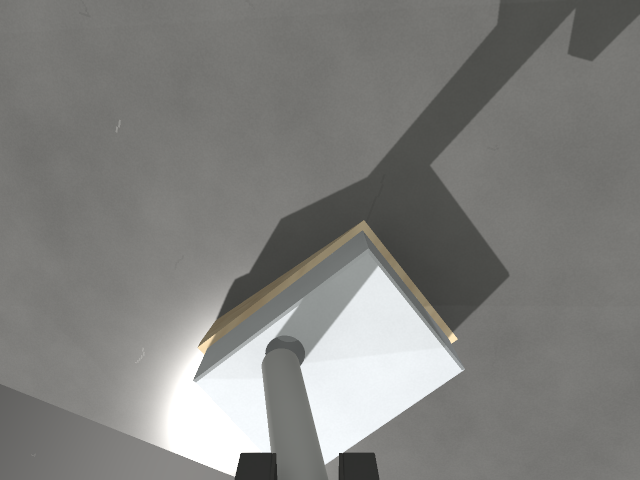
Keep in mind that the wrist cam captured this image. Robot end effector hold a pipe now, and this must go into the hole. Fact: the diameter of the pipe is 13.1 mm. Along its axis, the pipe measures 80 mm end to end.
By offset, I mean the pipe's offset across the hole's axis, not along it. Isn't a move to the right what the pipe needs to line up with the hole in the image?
Yes

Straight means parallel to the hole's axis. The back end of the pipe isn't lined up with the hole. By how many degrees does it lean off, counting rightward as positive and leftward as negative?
+8.9°

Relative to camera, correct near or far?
Near
